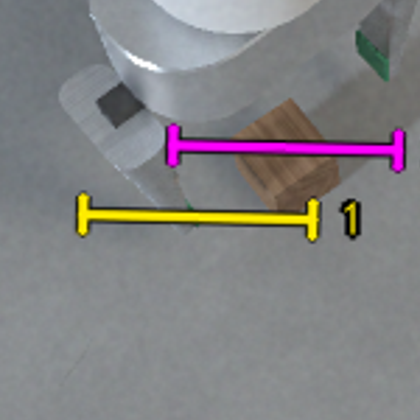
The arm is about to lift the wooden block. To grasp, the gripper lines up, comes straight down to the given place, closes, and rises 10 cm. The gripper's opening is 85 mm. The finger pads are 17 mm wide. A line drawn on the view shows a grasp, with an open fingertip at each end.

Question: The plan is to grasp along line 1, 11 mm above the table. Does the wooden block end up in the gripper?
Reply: No.
